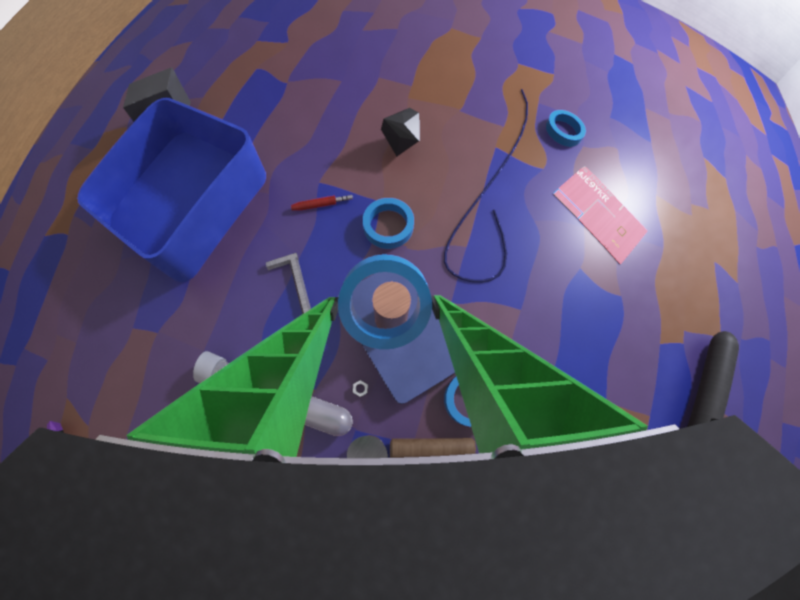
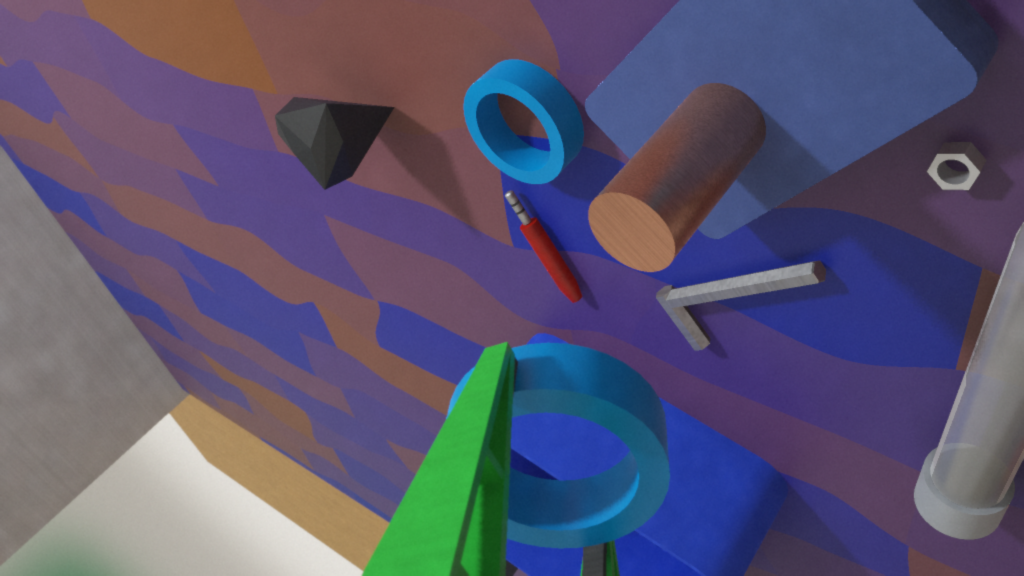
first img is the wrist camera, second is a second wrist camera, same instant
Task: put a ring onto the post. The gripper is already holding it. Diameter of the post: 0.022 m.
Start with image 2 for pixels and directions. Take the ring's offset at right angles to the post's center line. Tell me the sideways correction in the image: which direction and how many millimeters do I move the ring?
Left, 12.4 mm

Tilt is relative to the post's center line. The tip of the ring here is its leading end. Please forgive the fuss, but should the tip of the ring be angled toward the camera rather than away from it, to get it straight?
Yes

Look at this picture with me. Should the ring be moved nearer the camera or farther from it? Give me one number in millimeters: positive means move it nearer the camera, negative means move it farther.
-8.1 mm

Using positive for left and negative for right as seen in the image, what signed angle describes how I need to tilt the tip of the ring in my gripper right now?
-22°
